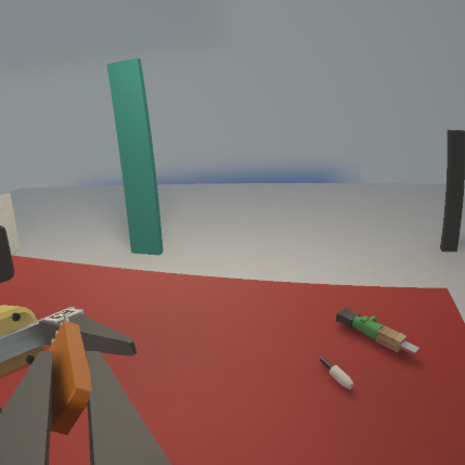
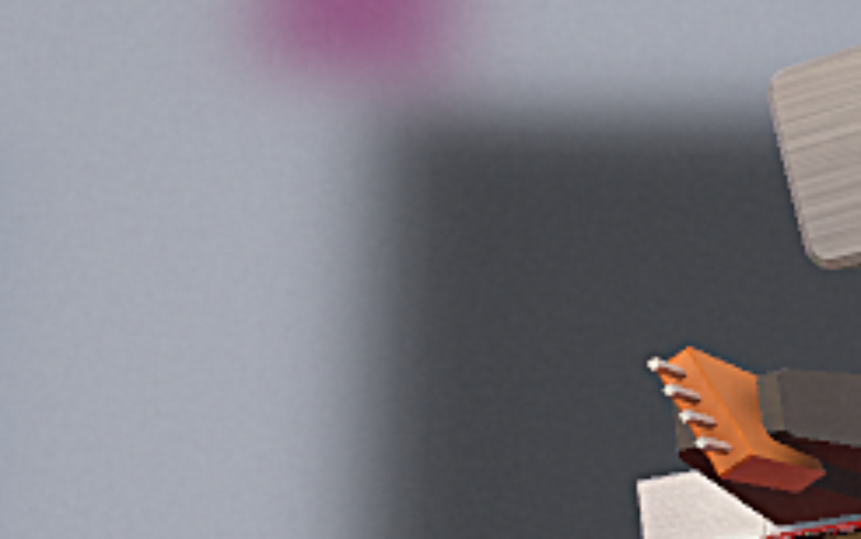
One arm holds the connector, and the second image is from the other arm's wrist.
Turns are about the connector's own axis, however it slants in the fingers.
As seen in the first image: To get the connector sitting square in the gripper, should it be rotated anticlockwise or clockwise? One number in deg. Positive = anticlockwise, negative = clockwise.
24.1
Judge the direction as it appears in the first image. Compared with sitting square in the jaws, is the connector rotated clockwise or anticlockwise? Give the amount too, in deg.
Clockwise, 24.1°
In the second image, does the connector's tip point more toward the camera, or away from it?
Toward
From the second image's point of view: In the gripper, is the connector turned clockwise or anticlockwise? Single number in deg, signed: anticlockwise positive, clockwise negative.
24.1
